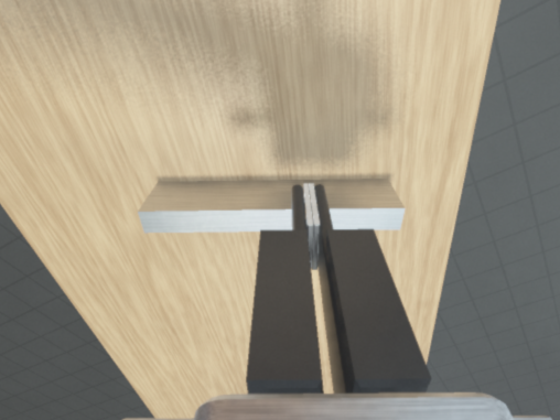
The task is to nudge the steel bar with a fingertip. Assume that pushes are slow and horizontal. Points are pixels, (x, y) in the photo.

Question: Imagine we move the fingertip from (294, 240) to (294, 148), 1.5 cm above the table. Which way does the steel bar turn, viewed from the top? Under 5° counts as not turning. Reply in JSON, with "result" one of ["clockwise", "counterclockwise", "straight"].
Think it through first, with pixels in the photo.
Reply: In the photo, it goes mostly up.
The center of mass is at (272, 204).
The push's line passes right of the center of mass.
Pushing up, right of the center of mass, turns it counterclockwise.
Answer: {"result": "counterclockwise"}
